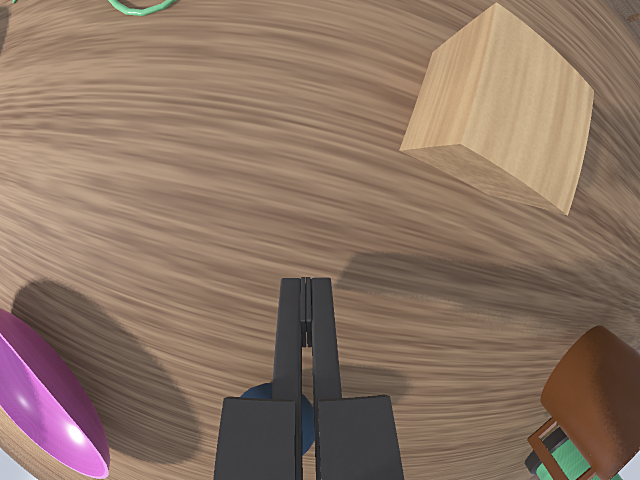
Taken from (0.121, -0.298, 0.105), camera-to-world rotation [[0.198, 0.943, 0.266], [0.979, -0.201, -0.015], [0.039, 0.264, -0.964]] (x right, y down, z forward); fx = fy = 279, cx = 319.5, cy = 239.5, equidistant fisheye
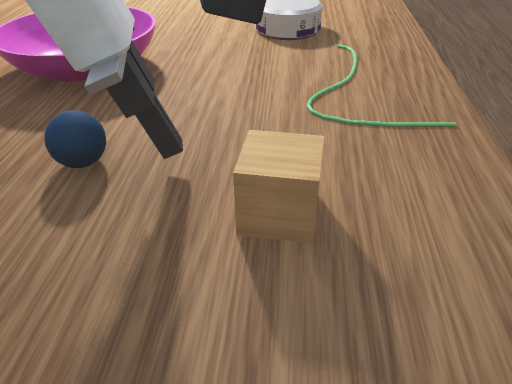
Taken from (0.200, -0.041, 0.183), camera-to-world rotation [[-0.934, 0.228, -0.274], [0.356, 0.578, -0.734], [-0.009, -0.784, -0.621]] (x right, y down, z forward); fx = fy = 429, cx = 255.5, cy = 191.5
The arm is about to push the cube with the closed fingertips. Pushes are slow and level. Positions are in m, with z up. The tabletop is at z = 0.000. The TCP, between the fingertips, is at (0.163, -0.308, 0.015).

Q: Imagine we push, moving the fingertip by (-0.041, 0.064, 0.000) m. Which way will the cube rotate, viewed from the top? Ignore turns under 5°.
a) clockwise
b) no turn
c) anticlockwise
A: b
